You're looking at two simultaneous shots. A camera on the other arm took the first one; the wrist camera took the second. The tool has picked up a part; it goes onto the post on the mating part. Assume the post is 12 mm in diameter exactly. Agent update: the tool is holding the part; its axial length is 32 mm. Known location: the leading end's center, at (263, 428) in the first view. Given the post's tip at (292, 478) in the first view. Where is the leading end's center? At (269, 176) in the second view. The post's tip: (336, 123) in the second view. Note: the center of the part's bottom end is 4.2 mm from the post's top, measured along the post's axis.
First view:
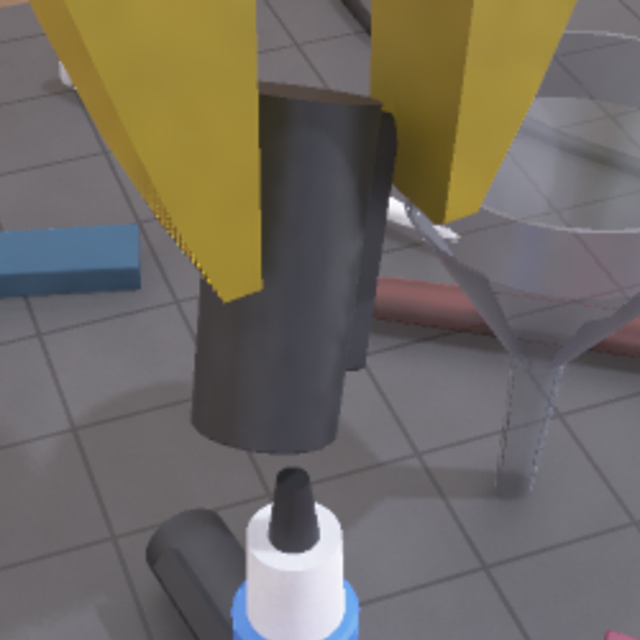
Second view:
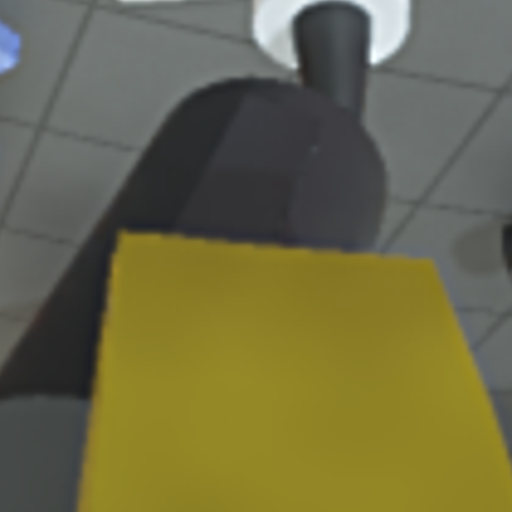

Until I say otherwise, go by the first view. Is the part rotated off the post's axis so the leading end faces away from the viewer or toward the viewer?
Toward
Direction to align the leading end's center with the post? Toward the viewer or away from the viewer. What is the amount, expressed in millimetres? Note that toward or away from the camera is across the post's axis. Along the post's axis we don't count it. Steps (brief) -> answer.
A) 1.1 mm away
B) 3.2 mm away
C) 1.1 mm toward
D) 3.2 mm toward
The first view: leading end at (263, 428), post at (292, 478)
The second view: leading end at (269, 176), post at (336, 123)
Let g be the gap along the axis, d the offset away from the first view's camera, and s the offset to the right in the first view
s ≈ -2.9 mm
In the first view it looks 5.2 mm out along the axis: 0.7 g + 0.71 d + 0.01 s = 5.2
In the second view it looks 3.4 mm out along the axis: 0.79 g - 0.4 d - 0.46 s = 3.4
Solving: g = 4.2 mm, d = 3.2 mm
Answer: D
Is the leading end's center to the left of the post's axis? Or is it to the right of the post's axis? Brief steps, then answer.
Leading end at (263, 428), post at (292, 478)
Gap along the axis ≈ 4.2 mm
Pushed straight on, it lands at (265, 457)
Its miss has a component of 27.0 px to the left
Scale that way ≈ 9.31 px/mm
Offset = 27.0 / 9.31 = 2.9 mm
Answer: Left
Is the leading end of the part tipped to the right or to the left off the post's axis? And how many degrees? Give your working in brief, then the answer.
Leading end at (263, 428)
30 mm back along its center line: (296, 114)
If it were straight, that would be at (251, 162)
The difference has a component of 47.0 px to the right
At about 11.36 px/mm, that's 47.0 / 11.36 = 4.1 mm
Its back end leans asin(4.1 / 30) = 8° that way, so its leading end points to the left
Answer: 8° left
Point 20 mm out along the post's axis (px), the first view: (289, 325)
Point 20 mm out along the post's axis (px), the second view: (347, 386)
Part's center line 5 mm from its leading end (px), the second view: (250, 218)
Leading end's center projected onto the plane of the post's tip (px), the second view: (269, 126)
